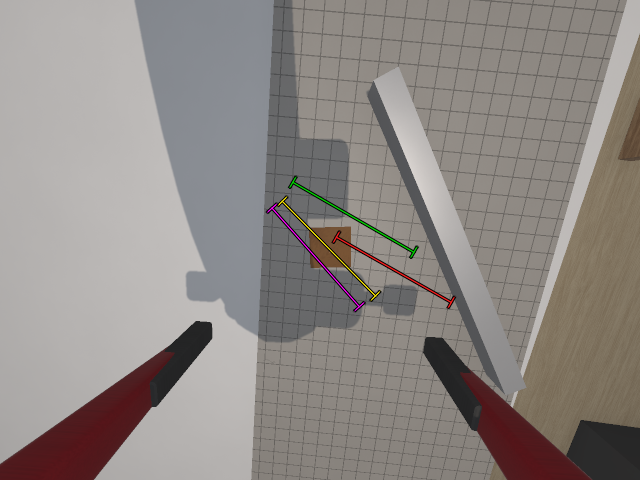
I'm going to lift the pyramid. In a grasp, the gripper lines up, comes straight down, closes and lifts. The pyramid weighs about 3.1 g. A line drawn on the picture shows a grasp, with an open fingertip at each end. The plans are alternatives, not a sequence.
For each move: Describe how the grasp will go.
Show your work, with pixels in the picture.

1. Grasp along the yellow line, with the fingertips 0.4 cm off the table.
Open fingertips: (282, 201) and (375, 295)
Way in: clear.
The fingers overlap it by 0.9 cm from their tips.
They meet a corner or a slope.
That's too steep for friction to hold.
Answer: It slips out of the fingers as they lift.

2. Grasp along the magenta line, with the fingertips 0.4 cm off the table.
Open fingertips: (272, 208) and (359, 306)
Way in: clear.
The fingers overlap it by 0.4 cm from their tips.
They meet a corner or a slope.
That's too steep for friction to hold.
Answer: It slips out of the fingers as they lift.
